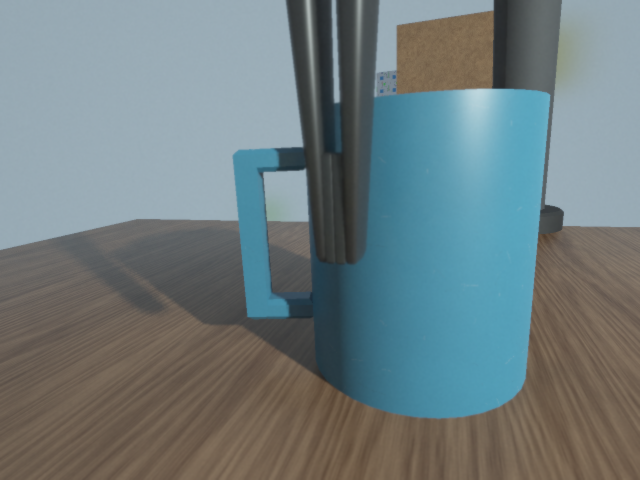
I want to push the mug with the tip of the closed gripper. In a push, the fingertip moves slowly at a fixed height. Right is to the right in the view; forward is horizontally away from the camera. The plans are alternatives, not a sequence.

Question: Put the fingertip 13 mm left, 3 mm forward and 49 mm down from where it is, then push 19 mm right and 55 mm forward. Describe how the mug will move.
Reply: It slides, and turns clockwise by about 10° (seen from above).

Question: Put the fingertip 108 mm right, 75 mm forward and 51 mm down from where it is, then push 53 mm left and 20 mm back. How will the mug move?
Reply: It slides, and turns clockwise by about 15° (seen from above).

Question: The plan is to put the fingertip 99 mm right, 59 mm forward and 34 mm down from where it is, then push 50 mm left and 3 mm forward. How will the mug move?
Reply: It slides along with almost no turn.

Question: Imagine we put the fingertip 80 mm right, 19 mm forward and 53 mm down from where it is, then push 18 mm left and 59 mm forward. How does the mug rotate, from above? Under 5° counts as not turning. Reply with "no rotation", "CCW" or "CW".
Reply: CCW

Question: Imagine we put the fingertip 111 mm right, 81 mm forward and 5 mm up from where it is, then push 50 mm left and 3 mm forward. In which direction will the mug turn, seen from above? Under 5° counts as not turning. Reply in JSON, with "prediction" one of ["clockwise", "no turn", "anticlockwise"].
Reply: {"prediction": "anticlockwise"}

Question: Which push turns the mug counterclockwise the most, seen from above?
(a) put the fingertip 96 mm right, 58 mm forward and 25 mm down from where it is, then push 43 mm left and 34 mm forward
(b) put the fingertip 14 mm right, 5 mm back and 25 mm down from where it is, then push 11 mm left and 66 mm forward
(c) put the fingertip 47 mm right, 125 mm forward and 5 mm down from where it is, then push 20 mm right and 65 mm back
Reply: (a)

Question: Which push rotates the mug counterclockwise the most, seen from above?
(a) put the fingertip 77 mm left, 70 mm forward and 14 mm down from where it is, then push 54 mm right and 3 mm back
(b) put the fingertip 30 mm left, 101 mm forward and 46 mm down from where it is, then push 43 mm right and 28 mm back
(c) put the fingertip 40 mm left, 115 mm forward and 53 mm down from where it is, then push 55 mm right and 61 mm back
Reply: (c)

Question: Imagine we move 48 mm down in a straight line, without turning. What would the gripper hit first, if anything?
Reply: Nothing

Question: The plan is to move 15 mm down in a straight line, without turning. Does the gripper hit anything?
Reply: No.

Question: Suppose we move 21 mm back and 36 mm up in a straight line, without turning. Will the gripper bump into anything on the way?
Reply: No
